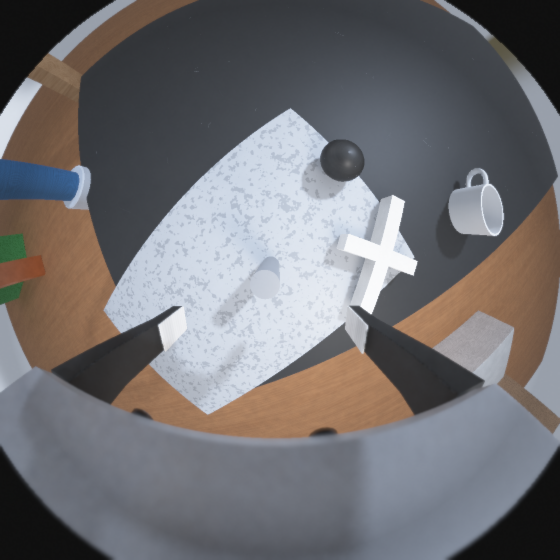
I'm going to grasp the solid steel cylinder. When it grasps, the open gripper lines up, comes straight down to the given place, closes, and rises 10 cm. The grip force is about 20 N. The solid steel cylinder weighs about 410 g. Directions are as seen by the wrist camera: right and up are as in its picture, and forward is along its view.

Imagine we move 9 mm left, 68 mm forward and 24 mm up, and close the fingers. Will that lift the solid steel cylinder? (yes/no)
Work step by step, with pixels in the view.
Open fingertips: [207, 280] and [314, 279]
Their height above the table: 87 mm
Way in: clear.
The fingers overlap it by 30 mm from their tips.
Width at the pads: 25 mm
Once gripped, the pads press on it head-on.
Weight: about 410 g
Center of mass: [268, 272], 3 mm horizontally from the middle of where it's gripped
The pads can hold that.
Answer: yes

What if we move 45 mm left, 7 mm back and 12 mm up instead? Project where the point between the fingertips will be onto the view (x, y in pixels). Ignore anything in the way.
[189, 300]

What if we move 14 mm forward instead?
[265, 315]
